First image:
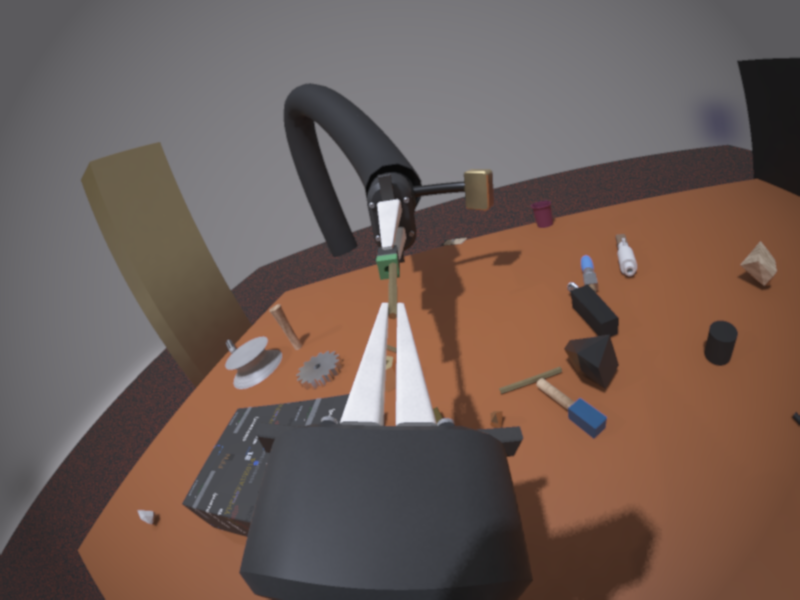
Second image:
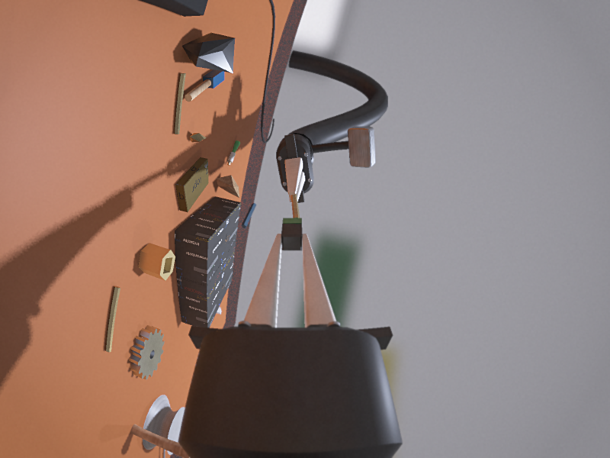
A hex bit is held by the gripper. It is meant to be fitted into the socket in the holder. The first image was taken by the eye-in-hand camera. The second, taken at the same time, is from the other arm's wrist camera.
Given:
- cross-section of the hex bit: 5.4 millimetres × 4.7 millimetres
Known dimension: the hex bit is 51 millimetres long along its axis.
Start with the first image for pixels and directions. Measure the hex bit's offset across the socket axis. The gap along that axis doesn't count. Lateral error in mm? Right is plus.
3 mm

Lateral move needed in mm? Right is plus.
-3 mm

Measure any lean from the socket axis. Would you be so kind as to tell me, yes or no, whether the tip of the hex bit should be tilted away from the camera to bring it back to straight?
Yes

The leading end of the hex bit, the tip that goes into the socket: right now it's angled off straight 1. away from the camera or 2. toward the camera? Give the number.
2

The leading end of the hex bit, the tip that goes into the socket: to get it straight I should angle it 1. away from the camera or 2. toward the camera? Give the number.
1

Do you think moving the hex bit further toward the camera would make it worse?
Yes

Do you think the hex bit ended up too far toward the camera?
Yes

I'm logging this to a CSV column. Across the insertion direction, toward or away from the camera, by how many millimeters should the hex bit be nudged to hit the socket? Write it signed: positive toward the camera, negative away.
-4
